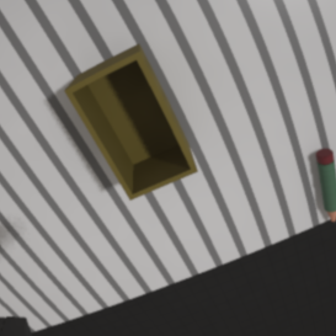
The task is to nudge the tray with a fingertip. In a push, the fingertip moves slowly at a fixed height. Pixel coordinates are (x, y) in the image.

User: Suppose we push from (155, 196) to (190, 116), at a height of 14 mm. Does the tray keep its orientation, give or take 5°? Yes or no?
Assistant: No
